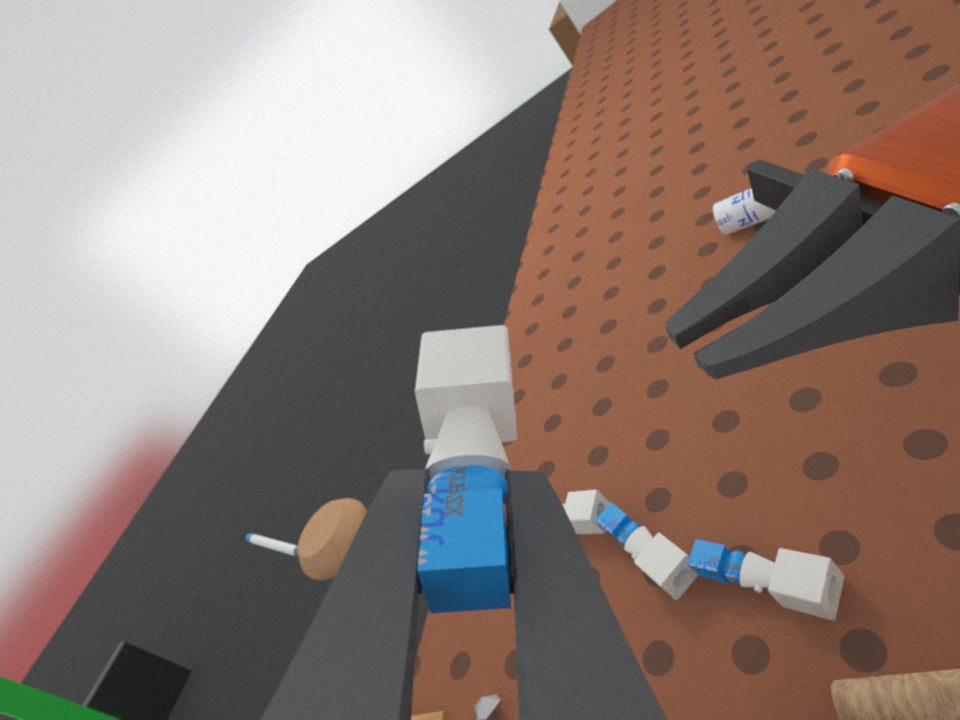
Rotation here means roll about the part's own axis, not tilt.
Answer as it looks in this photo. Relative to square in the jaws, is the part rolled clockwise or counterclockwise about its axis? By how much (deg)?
7° counterclockwise
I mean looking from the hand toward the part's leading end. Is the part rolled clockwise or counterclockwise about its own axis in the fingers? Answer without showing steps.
counterclockwise
